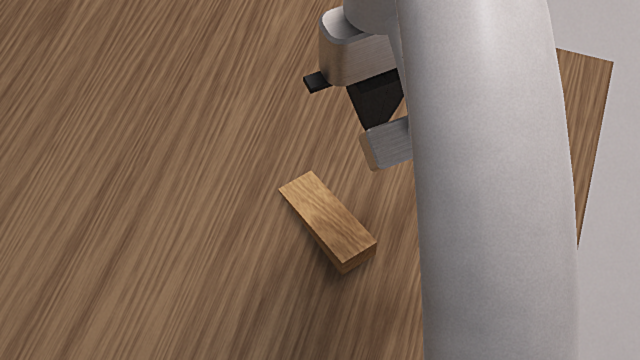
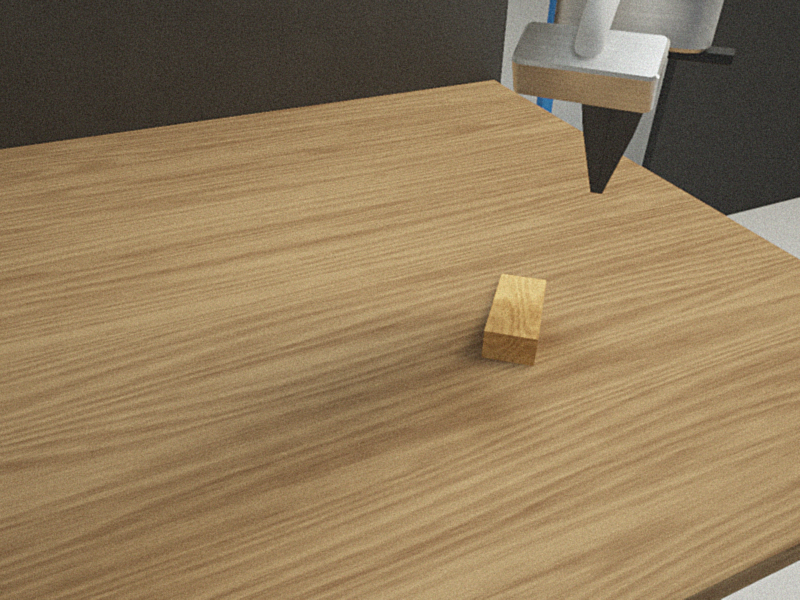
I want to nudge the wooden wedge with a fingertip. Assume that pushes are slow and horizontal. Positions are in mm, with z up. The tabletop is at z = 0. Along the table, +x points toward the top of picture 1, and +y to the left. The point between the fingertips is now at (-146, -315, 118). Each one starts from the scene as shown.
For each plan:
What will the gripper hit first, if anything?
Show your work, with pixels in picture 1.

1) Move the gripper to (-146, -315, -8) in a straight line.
Path of the gripper's tip: (369, 131) to (363, 206)
Height above the table: 118 mm to -8 mm
After 118 mm, a finger hits the table at (358, 198).
Answer: The table

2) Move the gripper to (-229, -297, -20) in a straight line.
Path of the gripper's tip: (369, 131) to (345, 291)
Height above the table: 118 mm to -20 mm
After 111 mm, a finger hits the wooden wedge at (358, 249).
Answer: The wooden wedge
